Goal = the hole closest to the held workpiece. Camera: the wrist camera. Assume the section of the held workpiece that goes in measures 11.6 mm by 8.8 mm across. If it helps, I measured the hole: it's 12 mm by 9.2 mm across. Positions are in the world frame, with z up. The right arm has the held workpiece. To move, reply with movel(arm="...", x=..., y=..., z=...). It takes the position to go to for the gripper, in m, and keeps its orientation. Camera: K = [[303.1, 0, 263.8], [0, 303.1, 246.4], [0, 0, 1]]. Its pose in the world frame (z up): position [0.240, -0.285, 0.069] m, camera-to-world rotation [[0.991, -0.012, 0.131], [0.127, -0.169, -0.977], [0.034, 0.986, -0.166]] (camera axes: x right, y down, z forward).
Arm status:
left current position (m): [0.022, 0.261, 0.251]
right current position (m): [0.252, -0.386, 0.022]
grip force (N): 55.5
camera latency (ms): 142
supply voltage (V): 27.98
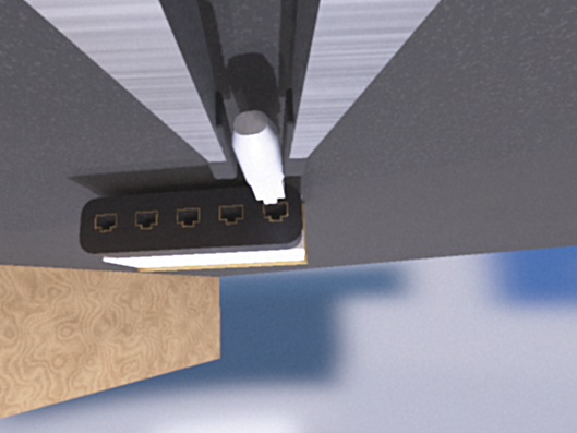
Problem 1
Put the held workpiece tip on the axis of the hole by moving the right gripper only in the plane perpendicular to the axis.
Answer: movel(arm="right", x=0.252, y=-0.386, z=0.022)
